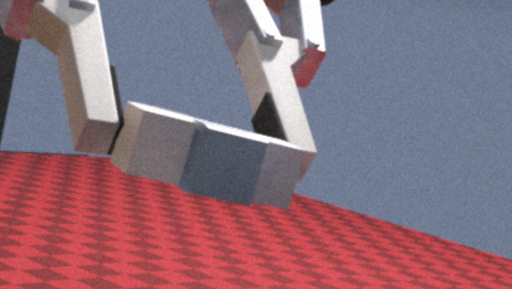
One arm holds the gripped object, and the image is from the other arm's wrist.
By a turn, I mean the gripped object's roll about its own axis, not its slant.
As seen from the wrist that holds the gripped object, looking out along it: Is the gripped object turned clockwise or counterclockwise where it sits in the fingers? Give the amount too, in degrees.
Counterclockwise, 5°
